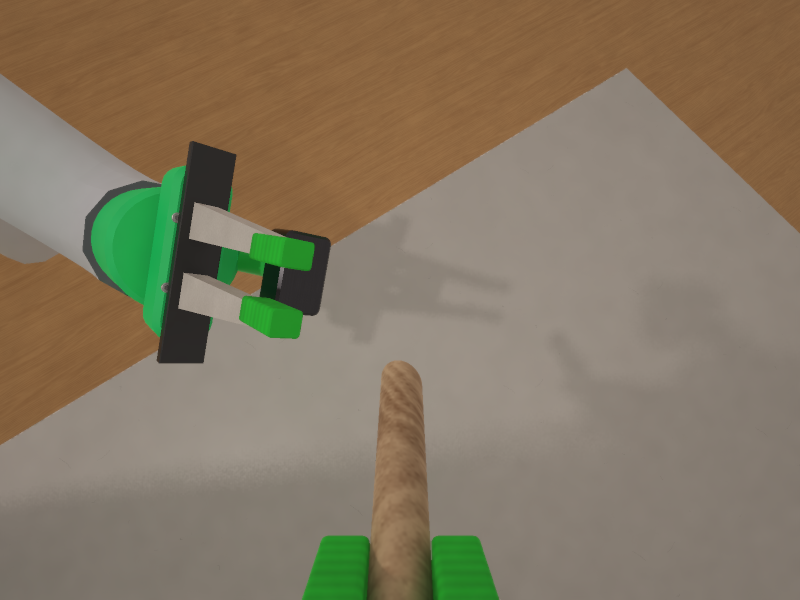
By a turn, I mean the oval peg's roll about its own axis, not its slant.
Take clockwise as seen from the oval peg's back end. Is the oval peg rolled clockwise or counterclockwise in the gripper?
Counterclockwise
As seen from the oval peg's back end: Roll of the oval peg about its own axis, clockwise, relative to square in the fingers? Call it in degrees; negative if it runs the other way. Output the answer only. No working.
-14
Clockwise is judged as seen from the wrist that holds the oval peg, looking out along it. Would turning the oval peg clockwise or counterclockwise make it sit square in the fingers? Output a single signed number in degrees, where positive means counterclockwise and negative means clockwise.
-14
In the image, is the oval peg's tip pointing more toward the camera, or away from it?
Away
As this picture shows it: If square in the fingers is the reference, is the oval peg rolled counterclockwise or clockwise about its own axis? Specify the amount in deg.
14 degrees counterclockwise
